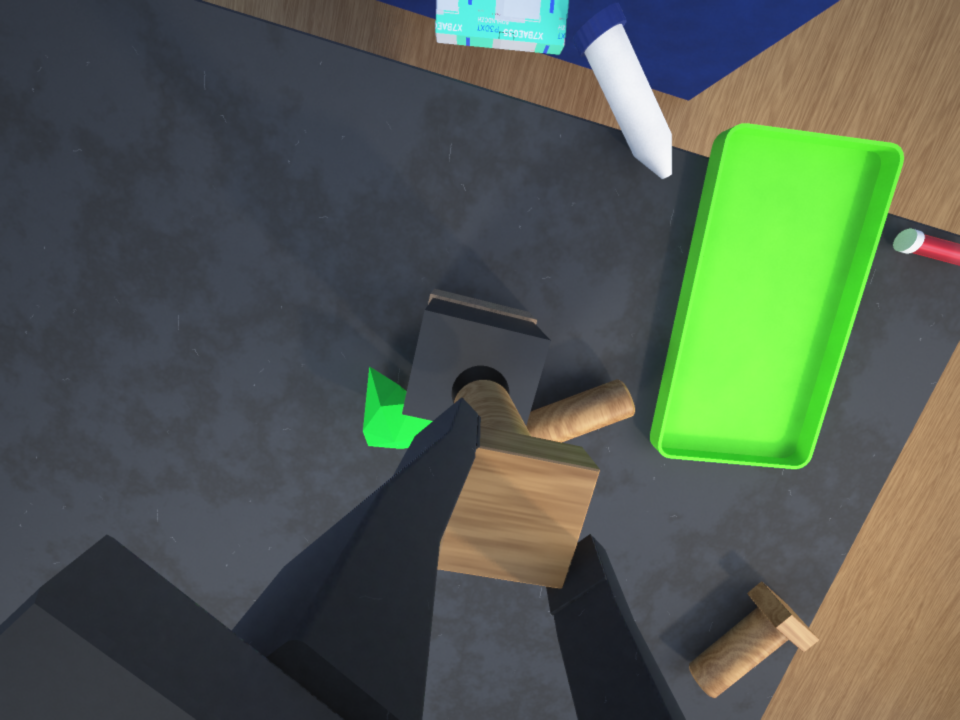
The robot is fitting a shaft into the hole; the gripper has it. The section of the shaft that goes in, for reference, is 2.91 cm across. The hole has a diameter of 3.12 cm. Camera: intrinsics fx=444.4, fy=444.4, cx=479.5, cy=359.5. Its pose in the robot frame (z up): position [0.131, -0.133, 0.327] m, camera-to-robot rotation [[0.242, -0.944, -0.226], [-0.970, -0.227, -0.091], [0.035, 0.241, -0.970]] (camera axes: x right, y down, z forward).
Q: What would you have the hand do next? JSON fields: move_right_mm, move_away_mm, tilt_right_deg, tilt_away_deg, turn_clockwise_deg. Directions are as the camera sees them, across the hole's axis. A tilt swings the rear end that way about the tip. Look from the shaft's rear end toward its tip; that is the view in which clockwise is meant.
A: {"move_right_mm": -0.1, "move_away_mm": -0.9, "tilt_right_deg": -3, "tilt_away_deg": 2, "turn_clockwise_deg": 0}
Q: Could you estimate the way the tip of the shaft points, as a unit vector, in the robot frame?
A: [-0.05, 0.04, -1.00]
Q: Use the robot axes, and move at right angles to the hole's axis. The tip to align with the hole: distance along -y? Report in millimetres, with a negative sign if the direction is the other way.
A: 0
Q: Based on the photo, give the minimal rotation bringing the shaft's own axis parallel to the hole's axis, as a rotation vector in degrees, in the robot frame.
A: [-2, -3, 0]
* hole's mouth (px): (480,393)
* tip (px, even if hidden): (482,407)
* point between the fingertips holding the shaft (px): (513,495)
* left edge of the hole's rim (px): (451,396)
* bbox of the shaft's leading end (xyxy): [457, 383, 507, 431]
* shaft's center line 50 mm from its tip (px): (494,446)
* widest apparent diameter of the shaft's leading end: 50 px
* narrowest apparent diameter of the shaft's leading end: 48 px
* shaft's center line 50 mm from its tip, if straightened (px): (487,451)
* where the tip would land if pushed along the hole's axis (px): (480,395)
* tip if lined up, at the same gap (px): (481,405)
